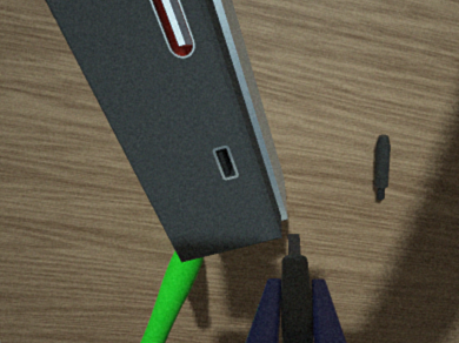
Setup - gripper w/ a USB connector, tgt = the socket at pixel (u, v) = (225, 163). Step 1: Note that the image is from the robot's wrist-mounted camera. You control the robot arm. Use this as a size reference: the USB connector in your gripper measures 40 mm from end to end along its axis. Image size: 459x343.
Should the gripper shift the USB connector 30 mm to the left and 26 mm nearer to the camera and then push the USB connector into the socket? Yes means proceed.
No. Swing the USB connector's tail end 5 deg nearer to the camera, pivoting on its tip. Turn it 14 deg anticlockwise, as seen from its tail end. Then make that move, and guide it straight in.
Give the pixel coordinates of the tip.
(293, 245)
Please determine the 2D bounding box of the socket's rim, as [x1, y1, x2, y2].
[214, 147, 236, 178]
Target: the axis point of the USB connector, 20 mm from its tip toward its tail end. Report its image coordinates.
(295, 285)
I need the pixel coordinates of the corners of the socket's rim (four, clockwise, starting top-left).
(214, 150), (226, 147), (236, 175), (225, 178)
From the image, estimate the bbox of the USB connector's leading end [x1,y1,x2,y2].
[287, 233, 299, 256]
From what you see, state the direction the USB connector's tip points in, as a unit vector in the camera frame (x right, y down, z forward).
[-0.02, -0.47, 0.88]
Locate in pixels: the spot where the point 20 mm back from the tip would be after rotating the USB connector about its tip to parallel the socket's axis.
(297, 282)
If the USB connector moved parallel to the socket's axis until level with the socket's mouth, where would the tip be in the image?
(291, 223)
